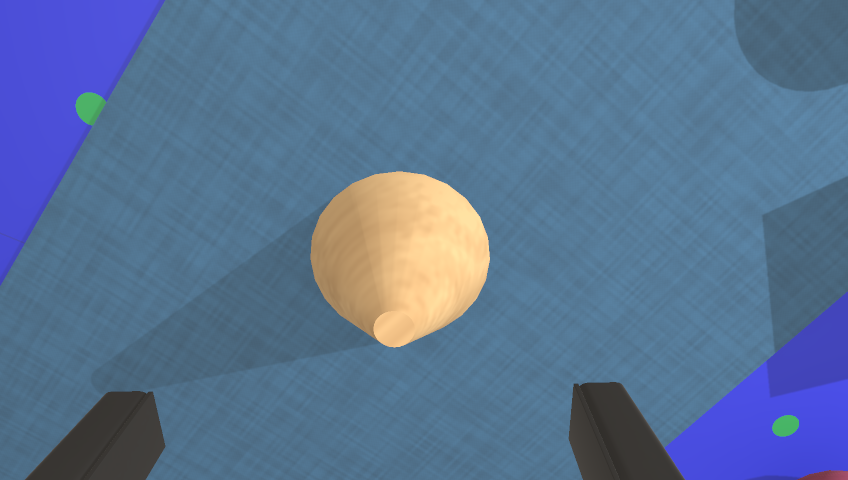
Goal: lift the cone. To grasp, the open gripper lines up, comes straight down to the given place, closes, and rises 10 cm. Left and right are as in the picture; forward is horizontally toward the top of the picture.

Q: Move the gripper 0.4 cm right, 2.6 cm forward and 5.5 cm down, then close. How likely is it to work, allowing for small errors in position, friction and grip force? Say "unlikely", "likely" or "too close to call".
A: unlikely

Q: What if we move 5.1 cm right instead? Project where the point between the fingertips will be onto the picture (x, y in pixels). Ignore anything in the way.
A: (689, 414)

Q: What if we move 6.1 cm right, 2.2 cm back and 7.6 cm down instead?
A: (594, 309)
